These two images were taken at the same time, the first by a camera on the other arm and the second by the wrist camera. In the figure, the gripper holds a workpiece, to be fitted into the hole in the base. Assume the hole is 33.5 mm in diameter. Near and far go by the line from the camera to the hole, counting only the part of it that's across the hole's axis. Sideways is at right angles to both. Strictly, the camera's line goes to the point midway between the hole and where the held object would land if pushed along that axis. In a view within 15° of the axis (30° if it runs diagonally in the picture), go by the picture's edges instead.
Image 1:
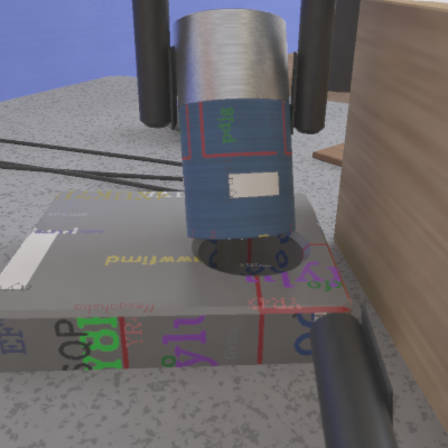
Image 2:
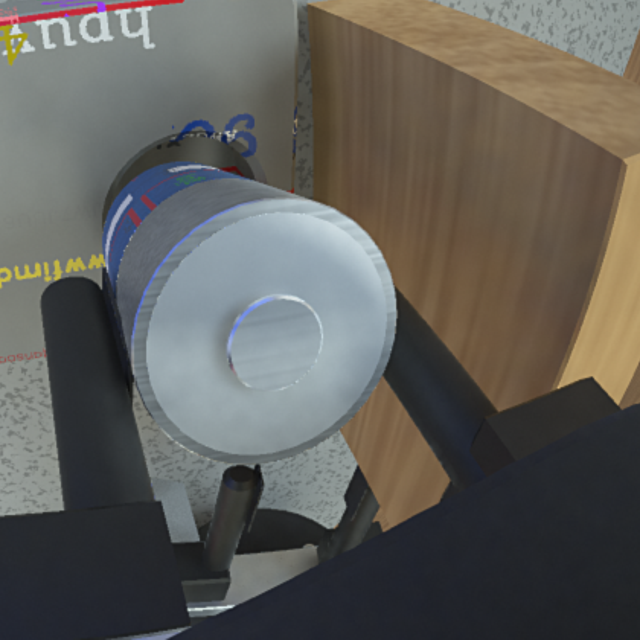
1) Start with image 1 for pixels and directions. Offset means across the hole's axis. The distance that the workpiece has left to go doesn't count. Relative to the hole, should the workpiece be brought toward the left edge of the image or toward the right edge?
It should be brought toward the right edge.

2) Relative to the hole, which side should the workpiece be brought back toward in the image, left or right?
Right

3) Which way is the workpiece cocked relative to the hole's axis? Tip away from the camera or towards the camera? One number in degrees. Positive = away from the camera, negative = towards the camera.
-20

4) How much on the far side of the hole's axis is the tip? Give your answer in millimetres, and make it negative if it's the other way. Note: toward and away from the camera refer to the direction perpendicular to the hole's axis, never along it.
-3.1

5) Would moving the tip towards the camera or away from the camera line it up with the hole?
away
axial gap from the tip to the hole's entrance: 5.8 mm
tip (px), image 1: (241, 233)
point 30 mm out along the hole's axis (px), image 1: (254, 154)
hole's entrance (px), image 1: (251, 245)
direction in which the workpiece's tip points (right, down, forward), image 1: [0.05, 0.99, 0.11]

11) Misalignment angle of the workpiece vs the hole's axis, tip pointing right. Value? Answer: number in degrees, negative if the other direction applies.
5

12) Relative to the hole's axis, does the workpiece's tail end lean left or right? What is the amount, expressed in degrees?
5° left
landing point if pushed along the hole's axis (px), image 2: (174, 227)
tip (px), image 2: (181, 241)
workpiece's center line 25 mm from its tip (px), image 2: (207, 269)
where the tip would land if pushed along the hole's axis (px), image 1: (241, 249)
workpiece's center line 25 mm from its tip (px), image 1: (237, 150)
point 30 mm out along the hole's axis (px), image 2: (234, 294)
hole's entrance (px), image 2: (188, 213)
